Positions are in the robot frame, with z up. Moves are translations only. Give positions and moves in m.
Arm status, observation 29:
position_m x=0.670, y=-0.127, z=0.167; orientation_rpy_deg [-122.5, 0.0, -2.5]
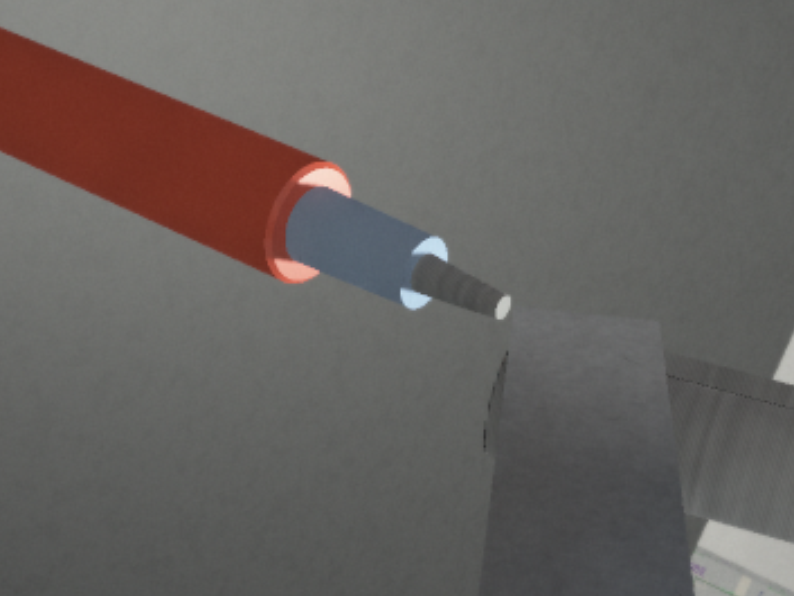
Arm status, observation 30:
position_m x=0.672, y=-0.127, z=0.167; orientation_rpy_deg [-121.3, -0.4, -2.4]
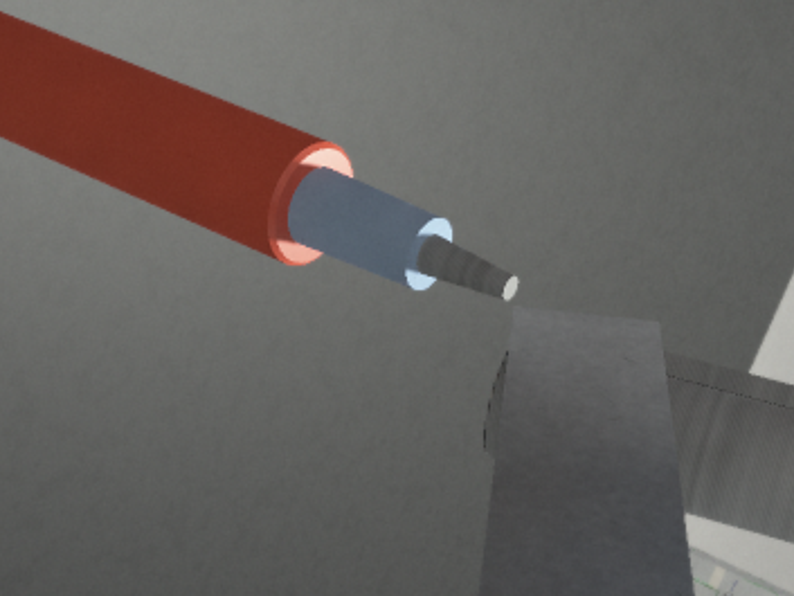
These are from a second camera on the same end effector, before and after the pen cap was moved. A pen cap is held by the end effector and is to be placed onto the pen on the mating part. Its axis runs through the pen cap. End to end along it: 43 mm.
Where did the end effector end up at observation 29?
x=0.670, y=-0.127, z=0.167
